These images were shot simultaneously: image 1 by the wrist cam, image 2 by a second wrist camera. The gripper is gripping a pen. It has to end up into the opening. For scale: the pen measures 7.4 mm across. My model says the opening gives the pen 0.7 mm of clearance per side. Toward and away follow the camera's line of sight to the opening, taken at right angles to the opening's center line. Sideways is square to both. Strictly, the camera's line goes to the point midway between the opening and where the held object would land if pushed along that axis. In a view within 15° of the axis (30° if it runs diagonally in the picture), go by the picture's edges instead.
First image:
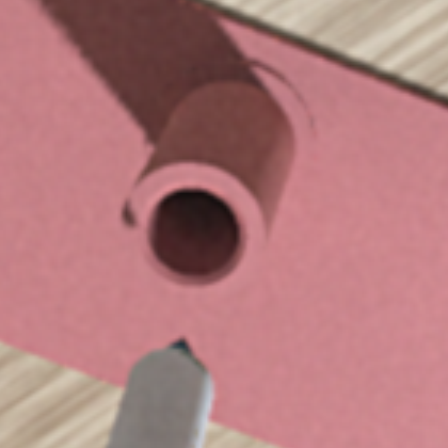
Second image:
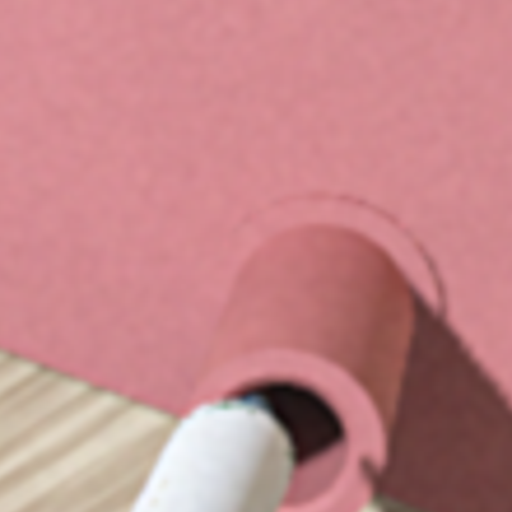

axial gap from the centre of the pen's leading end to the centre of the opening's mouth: 12.3 mm
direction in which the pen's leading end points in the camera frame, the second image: [-0.02, -0.29, 0.96]
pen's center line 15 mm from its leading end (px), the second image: (227,467)
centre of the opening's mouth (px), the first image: (192,234)
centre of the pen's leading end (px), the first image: (182,341)
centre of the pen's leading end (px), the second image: (259,400)
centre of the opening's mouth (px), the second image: (281,448)
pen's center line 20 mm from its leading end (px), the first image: (163,411)
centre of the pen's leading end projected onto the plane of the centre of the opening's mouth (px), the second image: (275,350)

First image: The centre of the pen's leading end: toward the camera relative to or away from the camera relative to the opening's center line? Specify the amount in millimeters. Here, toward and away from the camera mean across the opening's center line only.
away, 6.1 mm

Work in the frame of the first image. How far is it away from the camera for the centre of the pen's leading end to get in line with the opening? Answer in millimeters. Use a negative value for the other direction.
-6.1
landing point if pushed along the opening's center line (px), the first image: (197,303)

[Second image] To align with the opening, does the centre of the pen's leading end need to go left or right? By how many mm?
right, 2.3 mm

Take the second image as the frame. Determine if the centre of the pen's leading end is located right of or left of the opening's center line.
left
